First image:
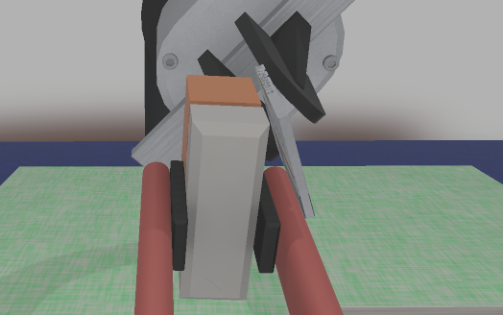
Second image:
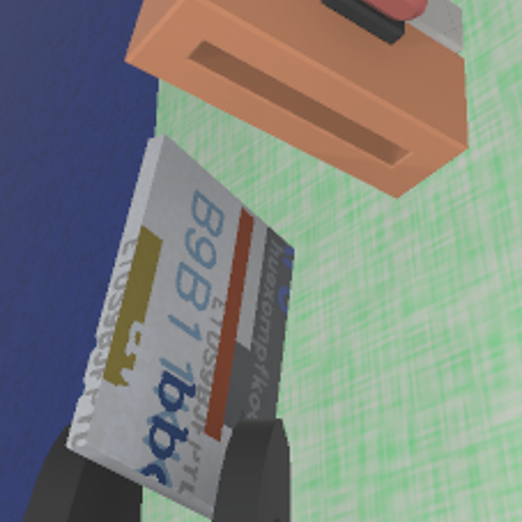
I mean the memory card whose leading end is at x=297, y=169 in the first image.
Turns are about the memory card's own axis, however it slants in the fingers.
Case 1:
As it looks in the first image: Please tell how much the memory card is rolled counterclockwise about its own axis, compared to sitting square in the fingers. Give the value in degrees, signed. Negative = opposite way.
-27.8

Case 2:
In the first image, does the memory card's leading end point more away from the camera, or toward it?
Toward

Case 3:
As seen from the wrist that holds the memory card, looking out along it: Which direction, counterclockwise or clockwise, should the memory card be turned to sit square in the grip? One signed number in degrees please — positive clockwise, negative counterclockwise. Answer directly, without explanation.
+27.8

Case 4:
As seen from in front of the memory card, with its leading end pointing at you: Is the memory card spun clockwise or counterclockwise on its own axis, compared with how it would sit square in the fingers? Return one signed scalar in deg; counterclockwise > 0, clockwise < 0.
-27.8

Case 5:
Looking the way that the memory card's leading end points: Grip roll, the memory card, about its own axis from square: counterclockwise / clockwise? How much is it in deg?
27.8° counterclockwise
